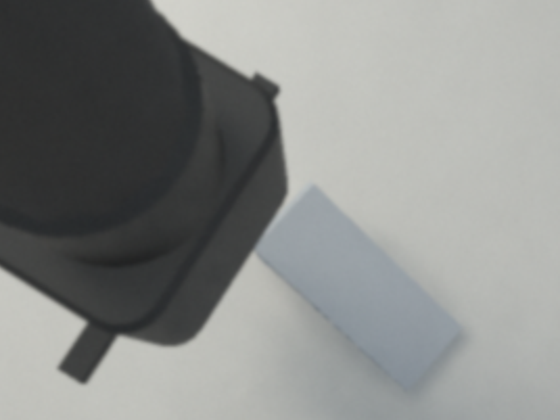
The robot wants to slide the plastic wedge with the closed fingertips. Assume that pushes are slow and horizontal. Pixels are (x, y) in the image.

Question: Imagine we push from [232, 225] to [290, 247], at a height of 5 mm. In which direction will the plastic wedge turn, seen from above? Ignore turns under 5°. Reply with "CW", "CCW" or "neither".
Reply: neither
